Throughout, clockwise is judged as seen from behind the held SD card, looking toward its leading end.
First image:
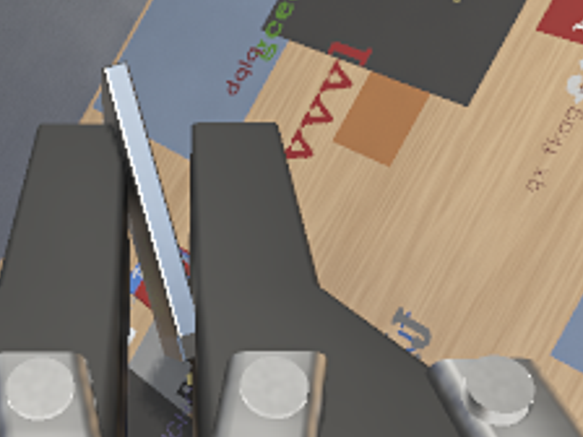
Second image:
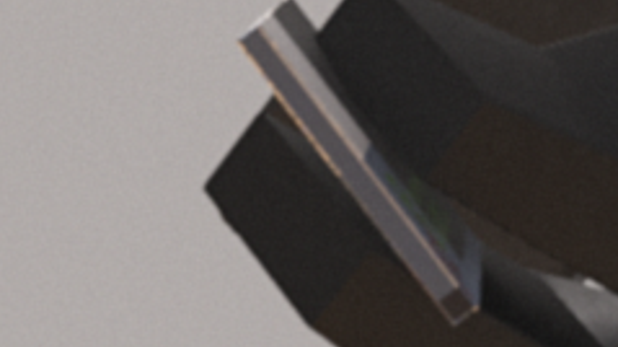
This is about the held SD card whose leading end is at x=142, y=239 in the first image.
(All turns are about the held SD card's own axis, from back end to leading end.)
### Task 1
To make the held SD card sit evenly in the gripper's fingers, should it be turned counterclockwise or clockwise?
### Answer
clockwise
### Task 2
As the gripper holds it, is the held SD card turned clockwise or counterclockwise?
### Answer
counterclockwise
